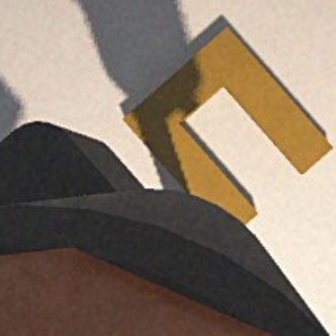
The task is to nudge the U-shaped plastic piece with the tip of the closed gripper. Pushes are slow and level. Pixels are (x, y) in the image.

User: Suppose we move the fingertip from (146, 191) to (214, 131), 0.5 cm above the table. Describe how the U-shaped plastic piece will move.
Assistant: It slides along with almost no turn.
